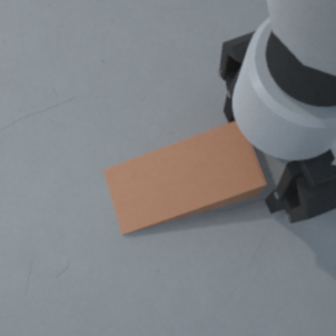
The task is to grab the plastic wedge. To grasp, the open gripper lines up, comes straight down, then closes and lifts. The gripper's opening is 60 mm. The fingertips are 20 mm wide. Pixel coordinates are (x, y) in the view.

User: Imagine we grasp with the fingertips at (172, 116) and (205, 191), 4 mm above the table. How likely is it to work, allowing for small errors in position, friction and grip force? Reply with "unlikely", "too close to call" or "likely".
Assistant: unlikely
